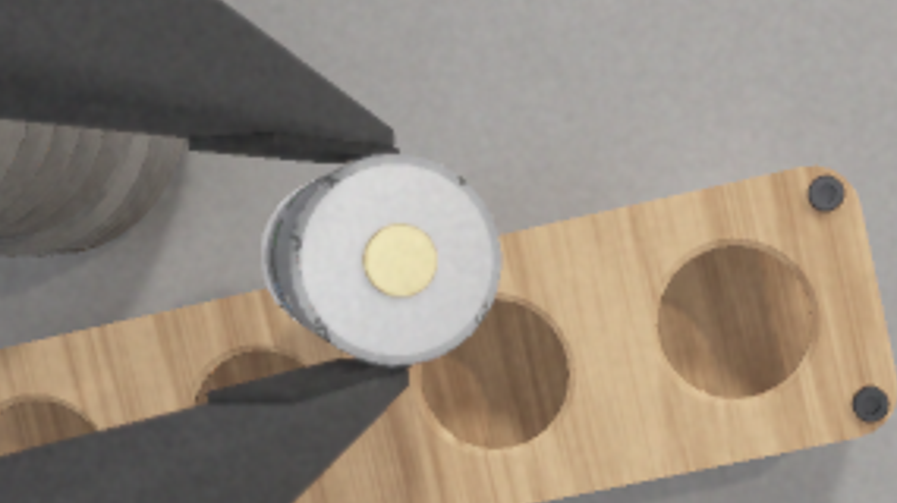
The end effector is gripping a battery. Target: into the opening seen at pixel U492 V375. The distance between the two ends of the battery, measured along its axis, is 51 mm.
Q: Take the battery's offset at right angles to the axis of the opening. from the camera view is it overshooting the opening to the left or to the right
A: to the left
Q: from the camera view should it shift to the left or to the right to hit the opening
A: to the right
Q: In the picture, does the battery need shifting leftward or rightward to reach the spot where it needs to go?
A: It needs shifting rightward.
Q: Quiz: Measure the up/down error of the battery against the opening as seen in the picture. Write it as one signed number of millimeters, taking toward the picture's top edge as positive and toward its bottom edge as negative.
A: +21.8 mm
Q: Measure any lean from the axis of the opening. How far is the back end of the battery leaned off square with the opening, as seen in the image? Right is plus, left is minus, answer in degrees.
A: 26°
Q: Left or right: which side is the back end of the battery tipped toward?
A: Right
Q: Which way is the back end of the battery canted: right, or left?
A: It's canted right.
